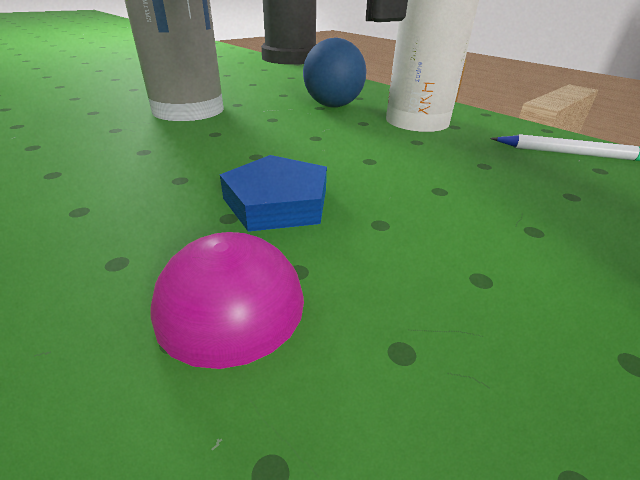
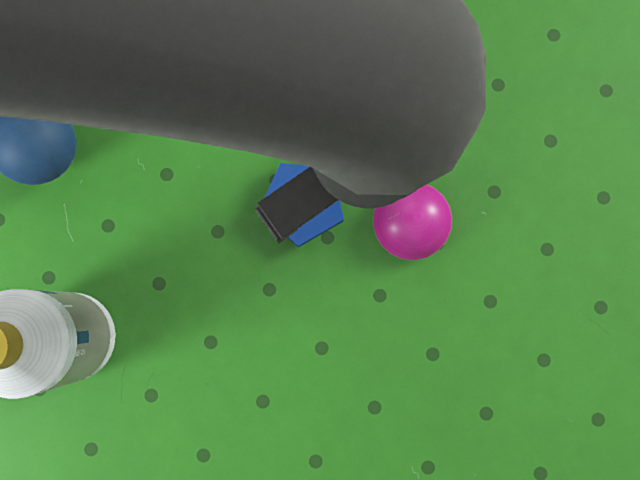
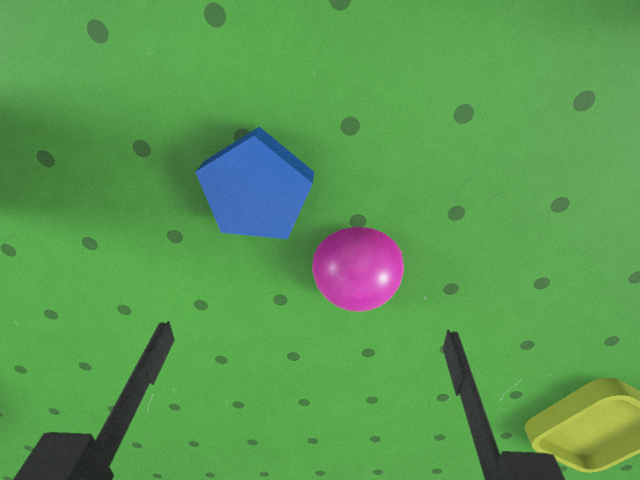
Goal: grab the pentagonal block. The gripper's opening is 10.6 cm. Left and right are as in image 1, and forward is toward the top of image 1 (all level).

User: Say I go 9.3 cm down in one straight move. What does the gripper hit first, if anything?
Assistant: The pentagonal block
